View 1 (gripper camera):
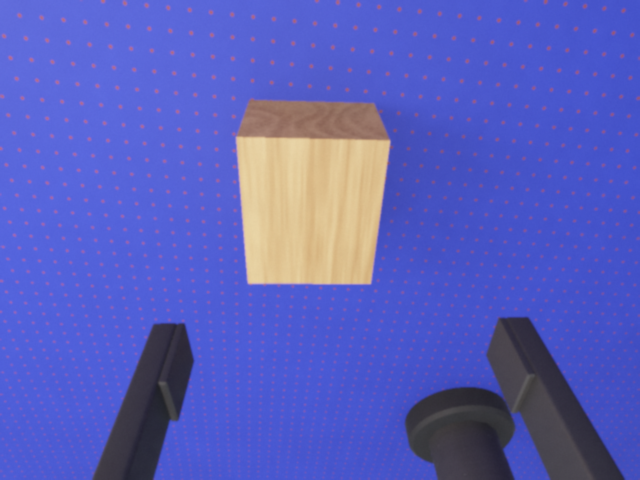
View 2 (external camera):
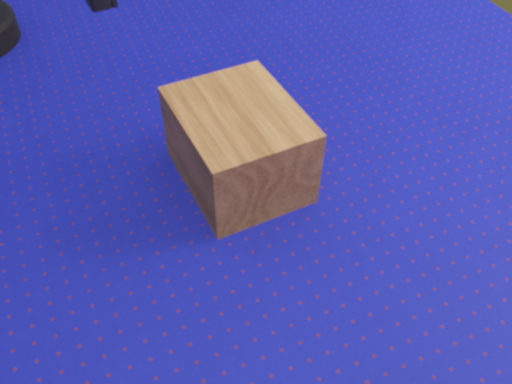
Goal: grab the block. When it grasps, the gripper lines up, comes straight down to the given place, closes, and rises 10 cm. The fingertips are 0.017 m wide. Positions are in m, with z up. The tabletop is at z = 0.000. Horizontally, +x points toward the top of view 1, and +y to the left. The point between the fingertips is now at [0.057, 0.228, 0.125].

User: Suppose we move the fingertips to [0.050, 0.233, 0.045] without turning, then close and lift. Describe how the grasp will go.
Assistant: It's held firmly, and lifts cleanly.

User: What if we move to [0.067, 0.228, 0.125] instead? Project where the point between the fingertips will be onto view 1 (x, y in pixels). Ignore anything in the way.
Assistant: [343, 316]

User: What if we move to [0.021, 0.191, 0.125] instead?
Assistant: [441, 406]
